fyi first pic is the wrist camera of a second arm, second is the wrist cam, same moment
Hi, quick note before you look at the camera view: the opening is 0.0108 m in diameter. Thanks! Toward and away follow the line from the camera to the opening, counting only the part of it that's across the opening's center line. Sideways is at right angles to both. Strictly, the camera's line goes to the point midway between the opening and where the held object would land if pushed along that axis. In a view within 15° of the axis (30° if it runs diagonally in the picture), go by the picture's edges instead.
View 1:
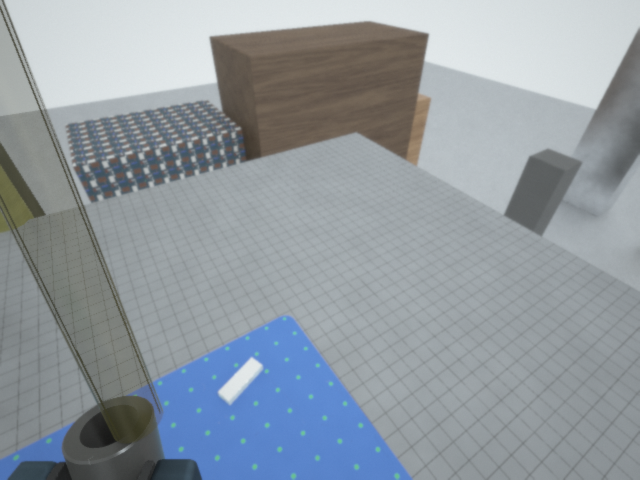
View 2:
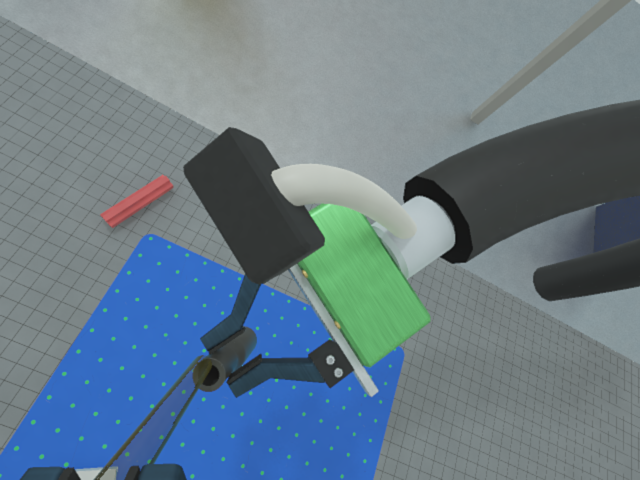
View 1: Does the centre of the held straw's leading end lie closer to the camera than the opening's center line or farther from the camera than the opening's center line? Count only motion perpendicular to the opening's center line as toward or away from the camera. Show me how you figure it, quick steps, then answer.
View 1: tip at x=138, y=421, opening at x=110, y=424
View 2: tip at x=202, y=364, opening at x=208, y=375
Let g be the gap along the axis, d the offset away from view 1's camera, and s the offset to the right in view 1
s ≈ 5.0 mm
In view 1 it looks -1.9 mm out along the axis: 0.76 g + 0.65 d - 0.02 s = -1.9
In view 2 it looks -1.0 mm out along the axis: 0.37 g + 0.85 d + 0.39 s = -1.0
Solving: g = 1.0 mm, d = -3.9 mm
Answer: closer
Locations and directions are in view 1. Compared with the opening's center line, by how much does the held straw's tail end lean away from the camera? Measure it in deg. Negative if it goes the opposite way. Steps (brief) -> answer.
If it were straight, the held straw would be seen about 48° from end-on
It's seen about 47° from end-on
Its tail end leans 48 - 47 = 1° closer to the camera, so its tip points farther from the camera
Answer: -1
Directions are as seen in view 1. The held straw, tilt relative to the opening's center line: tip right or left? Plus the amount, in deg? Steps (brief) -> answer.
Tip at x=138, y=421
50 mm back along its center line: x=37, y=191
If it were straight, that would be at x=79, y=184
The difference has a component of 42.3 px left
At about 7.99 px/mm, that's 42.3 / 7.99 = 5.3 mm
Its tail end leans asin(5.3 / 50) = 6° that way, so its tip points right
Answer: right, 6°
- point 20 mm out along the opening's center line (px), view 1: x=87, y=346
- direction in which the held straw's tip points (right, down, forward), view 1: [0.08, 0.91, 0.41]
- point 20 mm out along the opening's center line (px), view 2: x=196, y=388
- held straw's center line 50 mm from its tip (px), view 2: x=174, y=403
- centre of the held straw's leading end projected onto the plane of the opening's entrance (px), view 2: x=202, y=364
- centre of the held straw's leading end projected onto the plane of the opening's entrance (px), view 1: x=139, y=425
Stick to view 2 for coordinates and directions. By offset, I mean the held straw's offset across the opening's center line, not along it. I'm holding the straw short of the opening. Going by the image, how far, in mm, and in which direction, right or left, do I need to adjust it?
3.3 mm, right
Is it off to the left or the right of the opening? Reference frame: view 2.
left
